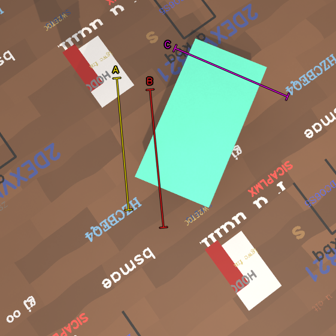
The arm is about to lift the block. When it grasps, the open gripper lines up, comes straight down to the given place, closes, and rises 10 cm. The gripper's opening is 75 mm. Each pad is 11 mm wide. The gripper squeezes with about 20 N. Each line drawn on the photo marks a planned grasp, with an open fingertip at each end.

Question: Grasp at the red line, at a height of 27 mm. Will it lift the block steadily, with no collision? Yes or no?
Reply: No
